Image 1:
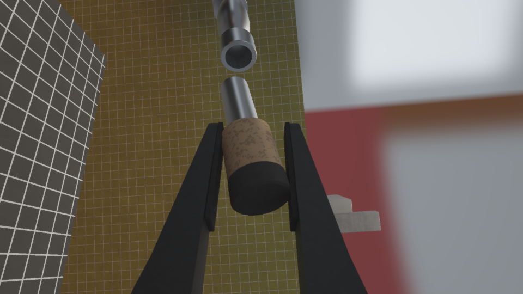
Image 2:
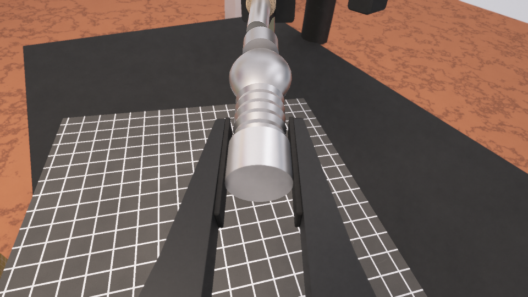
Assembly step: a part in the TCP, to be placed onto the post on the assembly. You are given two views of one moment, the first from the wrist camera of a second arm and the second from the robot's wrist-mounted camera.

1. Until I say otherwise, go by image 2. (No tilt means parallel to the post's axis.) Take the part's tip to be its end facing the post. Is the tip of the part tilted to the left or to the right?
The tip is tilted to the left.
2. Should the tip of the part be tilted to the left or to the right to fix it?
The tip should be tilted to the right.
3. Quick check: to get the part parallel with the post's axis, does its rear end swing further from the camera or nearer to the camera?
further
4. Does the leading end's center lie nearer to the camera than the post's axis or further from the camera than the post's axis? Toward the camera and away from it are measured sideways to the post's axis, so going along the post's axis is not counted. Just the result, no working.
nearer
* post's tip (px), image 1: (234, 88)
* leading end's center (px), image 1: (238, 57)
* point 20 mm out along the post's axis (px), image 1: (227, 62)
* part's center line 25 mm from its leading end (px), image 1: (233, 27)
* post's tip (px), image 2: (257, 31)
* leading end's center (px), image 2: (260, 43)
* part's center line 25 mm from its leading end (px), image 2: (260, 74)
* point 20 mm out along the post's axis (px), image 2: (254, 54)
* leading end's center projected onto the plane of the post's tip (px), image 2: (263, 22)
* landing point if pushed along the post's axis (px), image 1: (245, 80)
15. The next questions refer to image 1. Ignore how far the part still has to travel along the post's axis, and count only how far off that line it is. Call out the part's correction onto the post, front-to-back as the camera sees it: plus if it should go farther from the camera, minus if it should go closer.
+2 mm
